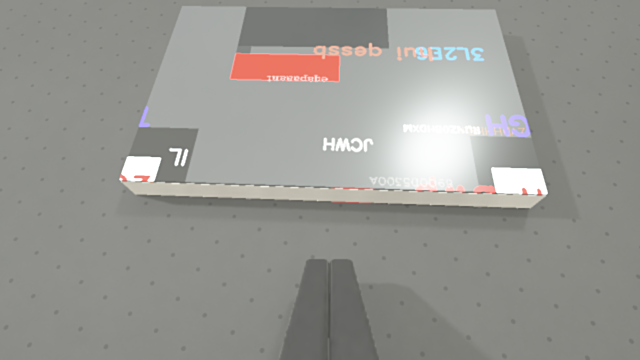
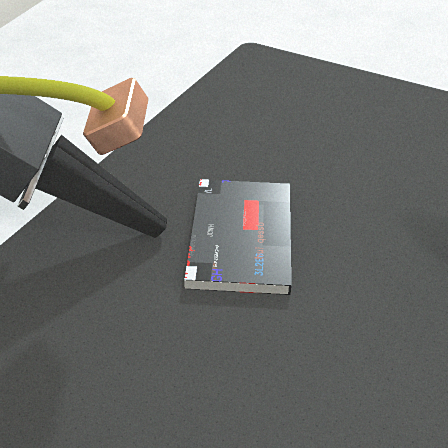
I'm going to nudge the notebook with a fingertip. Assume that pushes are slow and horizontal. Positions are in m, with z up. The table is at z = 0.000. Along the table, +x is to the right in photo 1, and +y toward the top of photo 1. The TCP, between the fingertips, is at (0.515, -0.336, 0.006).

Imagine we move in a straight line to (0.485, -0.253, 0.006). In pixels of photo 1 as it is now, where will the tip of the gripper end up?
(254, 74)

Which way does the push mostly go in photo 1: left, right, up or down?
up

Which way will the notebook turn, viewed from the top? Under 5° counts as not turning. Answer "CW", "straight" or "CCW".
CW

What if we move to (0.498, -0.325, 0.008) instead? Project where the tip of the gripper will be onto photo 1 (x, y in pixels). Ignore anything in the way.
(274, 244)

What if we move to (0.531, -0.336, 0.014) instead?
(389, 272)
